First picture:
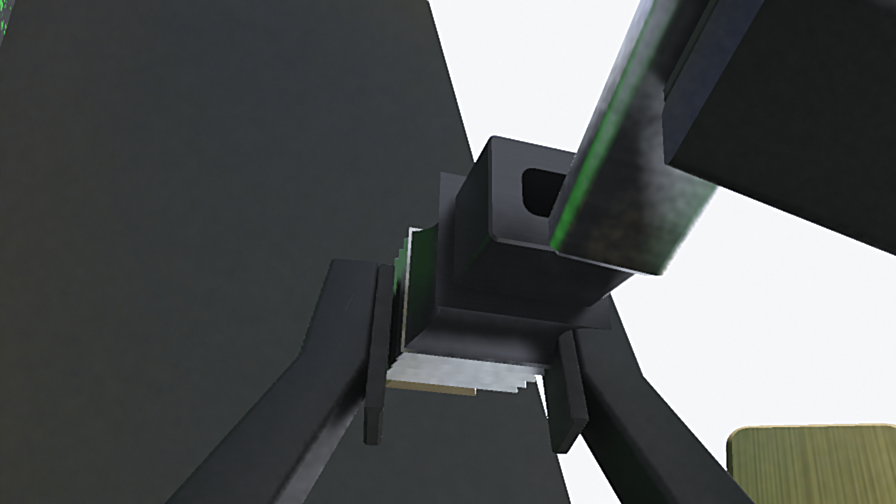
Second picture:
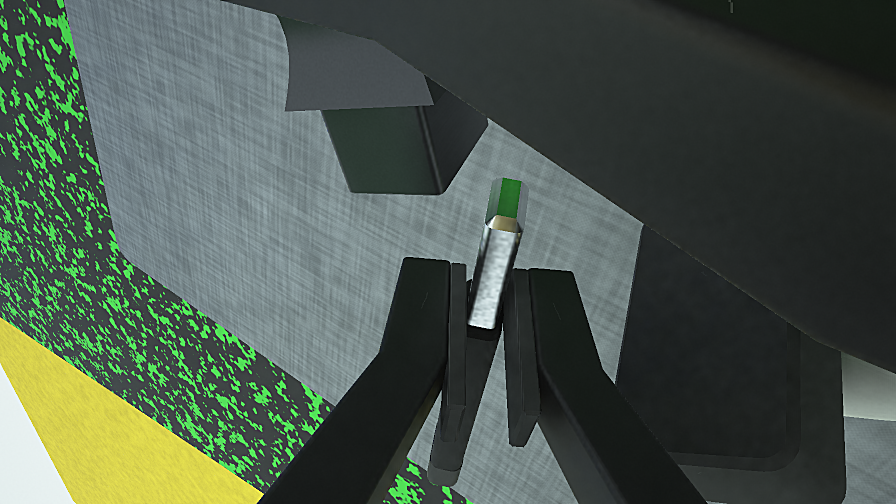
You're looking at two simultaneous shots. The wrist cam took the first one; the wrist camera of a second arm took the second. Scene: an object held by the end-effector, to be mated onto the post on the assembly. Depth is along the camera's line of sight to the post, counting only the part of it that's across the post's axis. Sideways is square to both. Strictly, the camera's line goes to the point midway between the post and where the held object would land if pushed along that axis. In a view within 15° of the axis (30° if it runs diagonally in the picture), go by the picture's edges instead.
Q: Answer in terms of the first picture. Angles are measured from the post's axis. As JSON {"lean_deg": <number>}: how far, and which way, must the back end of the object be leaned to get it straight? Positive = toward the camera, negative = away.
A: {"lean_deg": 16}
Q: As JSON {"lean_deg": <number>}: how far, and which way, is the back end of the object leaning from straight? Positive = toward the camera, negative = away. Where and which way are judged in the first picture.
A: {"lean_deg": -16}
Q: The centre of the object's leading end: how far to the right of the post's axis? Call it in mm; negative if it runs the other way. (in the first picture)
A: -4.9
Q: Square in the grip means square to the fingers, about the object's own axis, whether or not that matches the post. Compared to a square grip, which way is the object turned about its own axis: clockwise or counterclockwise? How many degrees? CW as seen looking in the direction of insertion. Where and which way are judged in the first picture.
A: 0 degrees
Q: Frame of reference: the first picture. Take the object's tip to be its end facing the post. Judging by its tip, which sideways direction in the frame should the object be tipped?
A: Left
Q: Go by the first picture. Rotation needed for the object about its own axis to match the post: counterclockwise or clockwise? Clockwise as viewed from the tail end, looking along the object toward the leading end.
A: Counterclockwise
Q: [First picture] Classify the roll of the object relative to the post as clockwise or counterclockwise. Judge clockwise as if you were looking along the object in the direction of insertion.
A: Clockwise
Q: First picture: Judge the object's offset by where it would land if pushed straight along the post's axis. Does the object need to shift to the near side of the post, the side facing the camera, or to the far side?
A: near
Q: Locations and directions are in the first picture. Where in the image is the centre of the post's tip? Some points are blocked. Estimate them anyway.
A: (600, 255)
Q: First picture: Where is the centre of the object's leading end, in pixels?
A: (569, 198)
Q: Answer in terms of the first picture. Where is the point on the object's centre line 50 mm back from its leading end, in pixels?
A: (442, 340)
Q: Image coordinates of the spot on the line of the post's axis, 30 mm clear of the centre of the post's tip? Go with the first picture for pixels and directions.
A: (506, 433)
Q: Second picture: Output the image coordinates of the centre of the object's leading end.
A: (422, 157)
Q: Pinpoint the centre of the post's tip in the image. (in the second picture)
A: (509, 197)
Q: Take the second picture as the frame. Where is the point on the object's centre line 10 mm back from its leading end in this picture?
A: (403, 85)
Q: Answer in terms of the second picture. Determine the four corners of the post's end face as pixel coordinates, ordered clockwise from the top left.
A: (502, 177), (521, 180), (516, 219), (496, 215)
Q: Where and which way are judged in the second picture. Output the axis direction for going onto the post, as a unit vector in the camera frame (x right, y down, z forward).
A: [-0.10, 0.66, 0.74]
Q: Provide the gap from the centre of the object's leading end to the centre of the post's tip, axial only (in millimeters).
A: 2.9 mm
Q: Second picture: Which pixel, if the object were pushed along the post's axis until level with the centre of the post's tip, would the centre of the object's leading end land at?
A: (420, 174)
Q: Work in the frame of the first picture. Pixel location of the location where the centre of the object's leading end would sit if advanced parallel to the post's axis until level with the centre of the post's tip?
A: (579, 175)
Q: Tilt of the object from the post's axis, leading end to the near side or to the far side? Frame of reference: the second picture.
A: Near side
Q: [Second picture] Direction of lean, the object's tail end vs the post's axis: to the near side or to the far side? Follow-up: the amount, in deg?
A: Far side, 9 degrees
